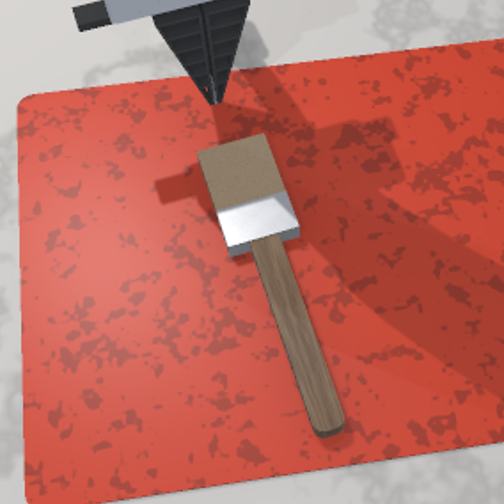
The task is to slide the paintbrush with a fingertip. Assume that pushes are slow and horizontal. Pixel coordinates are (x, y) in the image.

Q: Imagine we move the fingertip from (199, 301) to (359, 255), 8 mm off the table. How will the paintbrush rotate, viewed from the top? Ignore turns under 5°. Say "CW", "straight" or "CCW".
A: CCW

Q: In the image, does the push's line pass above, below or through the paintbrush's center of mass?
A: Below it

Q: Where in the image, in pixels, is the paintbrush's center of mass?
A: (268, 251)

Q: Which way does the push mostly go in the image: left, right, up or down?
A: right
